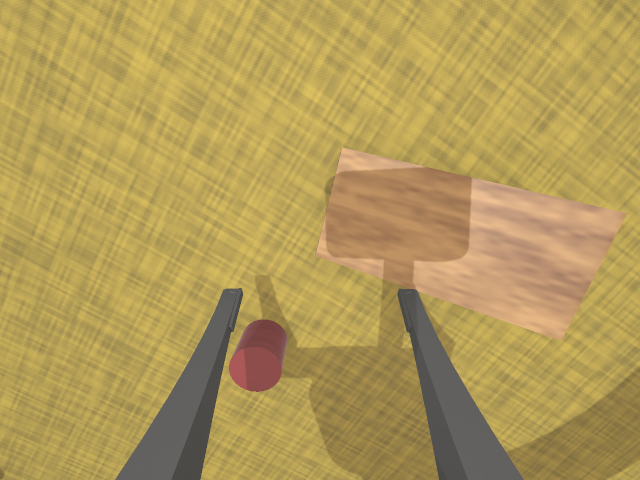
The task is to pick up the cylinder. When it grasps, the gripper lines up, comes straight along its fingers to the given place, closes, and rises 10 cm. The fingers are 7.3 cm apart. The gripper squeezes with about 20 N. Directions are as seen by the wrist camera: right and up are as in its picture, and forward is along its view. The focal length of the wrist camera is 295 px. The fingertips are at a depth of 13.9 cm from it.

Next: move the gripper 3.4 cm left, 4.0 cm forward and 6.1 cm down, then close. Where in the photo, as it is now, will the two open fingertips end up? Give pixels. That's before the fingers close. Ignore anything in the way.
[203, 380] and [323, 381]

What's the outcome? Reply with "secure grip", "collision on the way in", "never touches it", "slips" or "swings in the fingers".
never touches it
